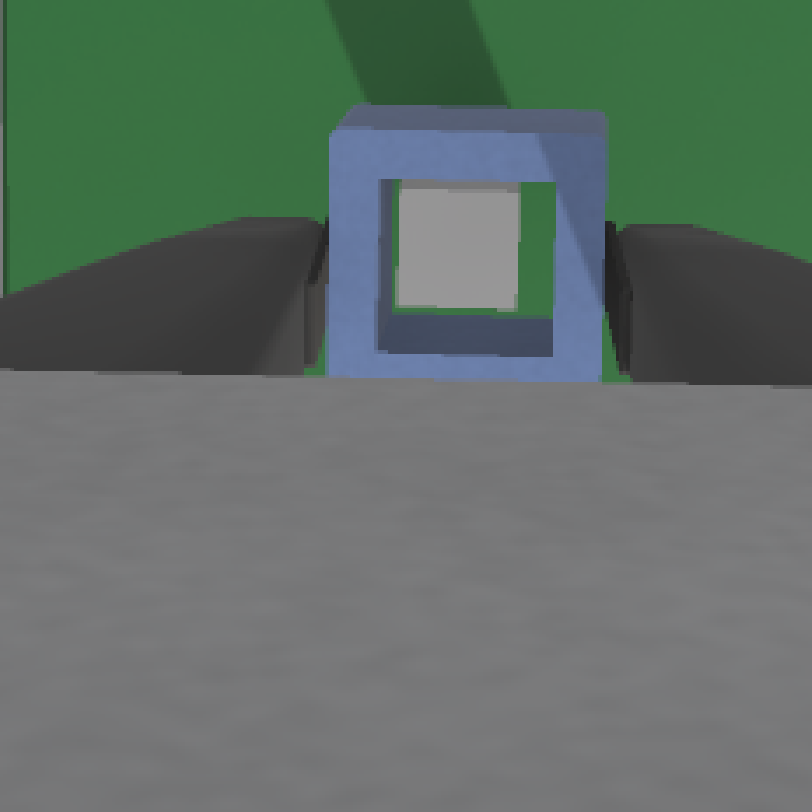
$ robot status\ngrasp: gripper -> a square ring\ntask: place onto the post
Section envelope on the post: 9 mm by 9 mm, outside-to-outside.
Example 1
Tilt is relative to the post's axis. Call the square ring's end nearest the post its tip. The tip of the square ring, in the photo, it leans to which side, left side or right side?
right

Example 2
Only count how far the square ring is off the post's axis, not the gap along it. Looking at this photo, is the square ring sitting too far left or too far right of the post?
It's sitting too far right.

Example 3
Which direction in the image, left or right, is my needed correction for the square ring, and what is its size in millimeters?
Left, 1.3 mm

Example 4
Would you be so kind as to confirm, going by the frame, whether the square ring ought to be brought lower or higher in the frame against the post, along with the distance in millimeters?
Lower, 3.4 mm

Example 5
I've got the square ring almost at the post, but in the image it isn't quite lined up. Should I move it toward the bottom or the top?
bottom

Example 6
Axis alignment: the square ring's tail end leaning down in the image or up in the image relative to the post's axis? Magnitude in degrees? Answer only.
up, 1°

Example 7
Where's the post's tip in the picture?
(458, 249)

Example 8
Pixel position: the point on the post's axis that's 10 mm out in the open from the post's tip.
(457, 277)

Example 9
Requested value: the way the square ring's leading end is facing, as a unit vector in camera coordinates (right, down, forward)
[0.07, -0.19, 0.98]

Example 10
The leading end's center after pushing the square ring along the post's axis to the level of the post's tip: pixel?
(475, 204)

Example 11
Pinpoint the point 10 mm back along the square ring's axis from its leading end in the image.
(467, 261)

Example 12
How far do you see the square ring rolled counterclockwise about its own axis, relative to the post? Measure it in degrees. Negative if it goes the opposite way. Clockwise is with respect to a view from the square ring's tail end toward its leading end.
1

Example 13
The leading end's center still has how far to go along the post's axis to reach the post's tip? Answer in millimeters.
Can't tell exactly when looking along the axis: about 0 to 15 mm. A side view would settle it.

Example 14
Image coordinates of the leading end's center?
(475, 234)
